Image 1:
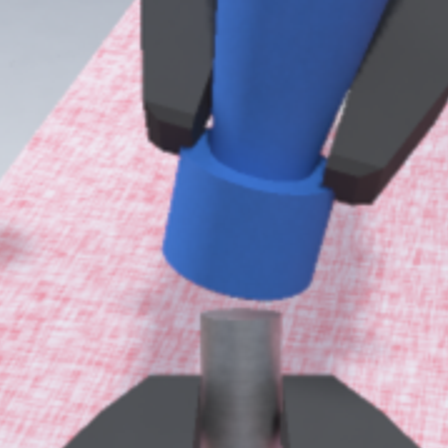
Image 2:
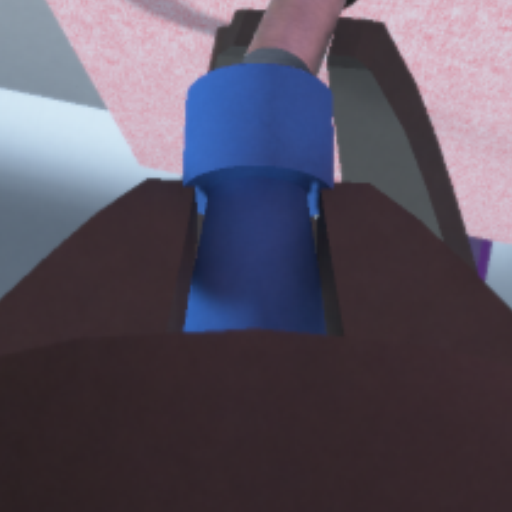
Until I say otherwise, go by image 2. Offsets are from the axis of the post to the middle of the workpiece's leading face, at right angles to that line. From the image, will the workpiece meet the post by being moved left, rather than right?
No
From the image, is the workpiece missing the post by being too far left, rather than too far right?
Yes
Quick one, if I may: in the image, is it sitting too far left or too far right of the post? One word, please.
left
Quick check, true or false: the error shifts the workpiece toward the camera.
True
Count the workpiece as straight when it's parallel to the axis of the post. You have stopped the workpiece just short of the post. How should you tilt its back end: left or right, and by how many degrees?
Left, 19°
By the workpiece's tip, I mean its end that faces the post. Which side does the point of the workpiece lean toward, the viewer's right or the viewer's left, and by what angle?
The viewer's left, 19°
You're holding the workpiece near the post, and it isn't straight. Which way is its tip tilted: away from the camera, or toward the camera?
toward
